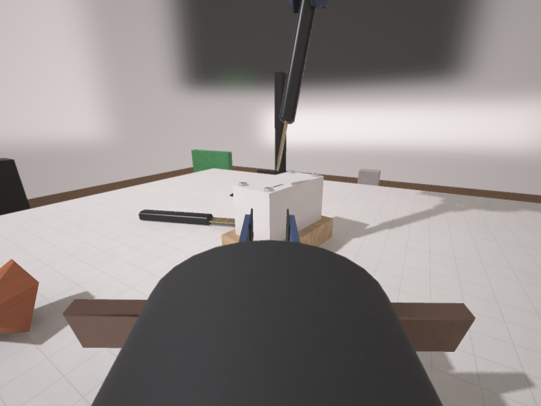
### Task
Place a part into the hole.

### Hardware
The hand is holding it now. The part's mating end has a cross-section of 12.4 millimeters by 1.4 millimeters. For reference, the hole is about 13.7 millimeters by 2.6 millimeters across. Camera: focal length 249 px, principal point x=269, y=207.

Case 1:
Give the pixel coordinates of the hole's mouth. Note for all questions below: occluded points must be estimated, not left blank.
x=278, y=185
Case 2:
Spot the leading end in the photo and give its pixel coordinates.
x=277, y=170
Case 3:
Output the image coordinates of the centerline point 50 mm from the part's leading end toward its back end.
x=290, y=101
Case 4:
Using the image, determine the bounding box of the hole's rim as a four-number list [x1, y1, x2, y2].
[271, 183, 285, 187]
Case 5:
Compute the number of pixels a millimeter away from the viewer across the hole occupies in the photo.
0.3
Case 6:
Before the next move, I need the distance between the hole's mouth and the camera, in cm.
19.4 cm
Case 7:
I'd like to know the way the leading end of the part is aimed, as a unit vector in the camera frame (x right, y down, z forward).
[-0.18, 0.97, 0.18]
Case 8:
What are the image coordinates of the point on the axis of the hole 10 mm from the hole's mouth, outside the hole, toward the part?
x=278, y=172
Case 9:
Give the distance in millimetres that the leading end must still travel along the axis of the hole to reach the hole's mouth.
11.9 mm
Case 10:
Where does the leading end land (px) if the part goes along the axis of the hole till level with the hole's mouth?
x=277, y=186
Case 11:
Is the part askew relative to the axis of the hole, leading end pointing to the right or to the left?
Left
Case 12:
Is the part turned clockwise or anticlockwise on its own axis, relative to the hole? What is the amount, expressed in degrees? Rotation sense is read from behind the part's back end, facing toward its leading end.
Hard to tell from this view: somewhere between 20° anticlockwise and 49° anticlockwise. A closer look or another angle would help.
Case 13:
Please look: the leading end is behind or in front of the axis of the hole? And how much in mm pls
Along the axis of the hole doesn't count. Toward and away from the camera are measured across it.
Hard to tell from this view: probably between 7.0 mm in front and 7.0 mm behind. A closer look or another angle would help.
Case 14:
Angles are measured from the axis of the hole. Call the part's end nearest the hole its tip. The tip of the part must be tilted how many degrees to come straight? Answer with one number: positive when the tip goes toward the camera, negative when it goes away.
-9°
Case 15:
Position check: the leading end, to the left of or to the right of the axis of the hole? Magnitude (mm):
Left, 1.0 mm
